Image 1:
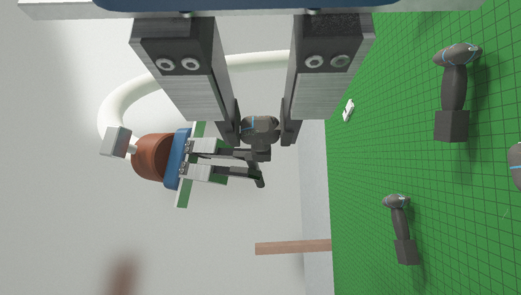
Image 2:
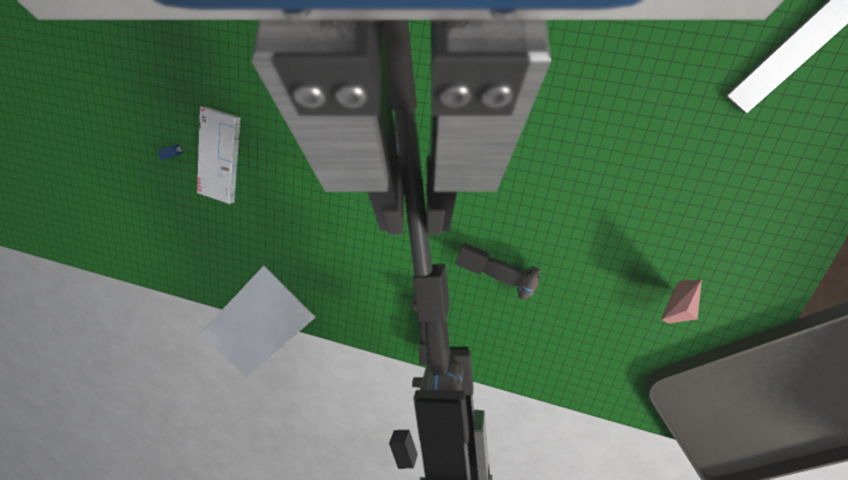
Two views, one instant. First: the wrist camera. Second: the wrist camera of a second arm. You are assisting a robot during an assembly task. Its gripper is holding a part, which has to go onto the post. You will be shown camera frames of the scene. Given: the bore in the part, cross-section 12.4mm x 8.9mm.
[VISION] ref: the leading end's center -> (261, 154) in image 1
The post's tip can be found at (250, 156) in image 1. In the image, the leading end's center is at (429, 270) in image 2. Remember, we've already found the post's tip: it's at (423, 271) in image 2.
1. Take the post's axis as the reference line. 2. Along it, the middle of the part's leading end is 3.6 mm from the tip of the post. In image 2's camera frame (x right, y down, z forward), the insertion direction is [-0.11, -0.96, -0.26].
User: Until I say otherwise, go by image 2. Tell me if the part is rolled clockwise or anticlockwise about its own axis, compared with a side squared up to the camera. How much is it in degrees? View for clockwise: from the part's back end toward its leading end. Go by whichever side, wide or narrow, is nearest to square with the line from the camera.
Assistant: anticlockwise, 12 deg

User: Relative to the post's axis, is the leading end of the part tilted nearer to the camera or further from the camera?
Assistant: nearer

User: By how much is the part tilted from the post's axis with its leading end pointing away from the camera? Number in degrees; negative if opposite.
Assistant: -2

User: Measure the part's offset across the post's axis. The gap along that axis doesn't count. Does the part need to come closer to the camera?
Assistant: Yes.

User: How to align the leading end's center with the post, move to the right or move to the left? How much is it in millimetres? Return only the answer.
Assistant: left, 3.0 mm

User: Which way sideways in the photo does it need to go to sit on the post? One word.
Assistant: left
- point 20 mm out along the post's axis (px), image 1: (247, 150)
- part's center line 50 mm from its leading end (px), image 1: (260, 136)
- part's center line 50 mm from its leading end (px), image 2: (439, 359)
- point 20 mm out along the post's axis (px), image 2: (427, 311)
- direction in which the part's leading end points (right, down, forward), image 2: [-0.11, -0.95, -0.29]
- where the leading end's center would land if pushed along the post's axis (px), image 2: (428, 263)
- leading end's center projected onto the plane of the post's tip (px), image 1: (261, 155)

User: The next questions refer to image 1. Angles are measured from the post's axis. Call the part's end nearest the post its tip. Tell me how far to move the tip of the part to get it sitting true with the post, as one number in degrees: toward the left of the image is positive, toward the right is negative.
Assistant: -2°

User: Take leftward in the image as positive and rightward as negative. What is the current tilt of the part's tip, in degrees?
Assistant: 2°
